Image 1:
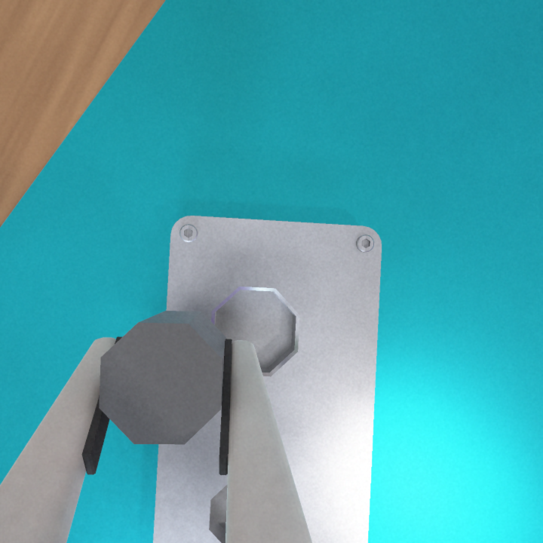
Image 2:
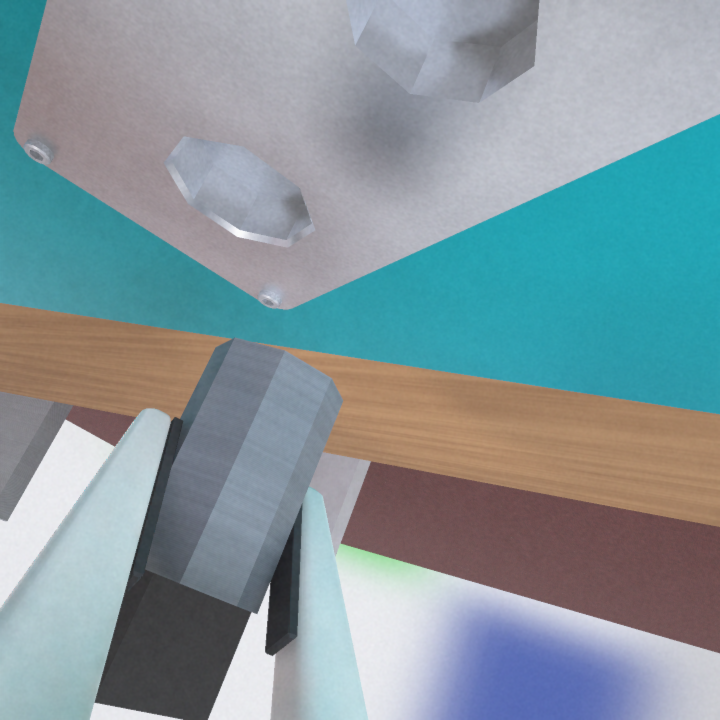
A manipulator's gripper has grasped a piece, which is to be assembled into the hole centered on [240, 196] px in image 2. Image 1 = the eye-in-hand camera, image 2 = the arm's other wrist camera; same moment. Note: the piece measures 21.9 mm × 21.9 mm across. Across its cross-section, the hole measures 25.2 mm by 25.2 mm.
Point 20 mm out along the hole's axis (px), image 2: (191, 288)
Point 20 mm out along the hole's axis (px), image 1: (257, 338)

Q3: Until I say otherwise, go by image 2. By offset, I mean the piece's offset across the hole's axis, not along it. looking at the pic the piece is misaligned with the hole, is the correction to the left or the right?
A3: to the left

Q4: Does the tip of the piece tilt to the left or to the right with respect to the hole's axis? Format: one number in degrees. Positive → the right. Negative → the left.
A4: 0
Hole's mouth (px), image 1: (255, 331)
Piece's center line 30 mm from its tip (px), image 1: (166, 376)
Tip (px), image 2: (279, 374)
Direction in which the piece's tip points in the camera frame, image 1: [-0.07, 0.02, 1.00]
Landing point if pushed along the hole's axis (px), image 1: (191, 341)
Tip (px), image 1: (182, 354)
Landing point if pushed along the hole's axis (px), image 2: (335, 250)

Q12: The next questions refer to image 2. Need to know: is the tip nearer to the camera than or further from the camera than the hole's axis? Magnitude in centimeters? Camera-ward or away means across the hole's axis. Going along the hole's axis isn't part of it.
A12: Further, 0.12 cm

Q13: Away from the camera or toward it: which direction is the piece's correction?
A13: Toward the camera.

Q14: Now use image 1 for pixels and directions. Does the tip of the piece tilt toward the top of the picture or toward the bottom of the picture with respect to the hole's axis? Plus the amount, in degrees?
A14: 0°
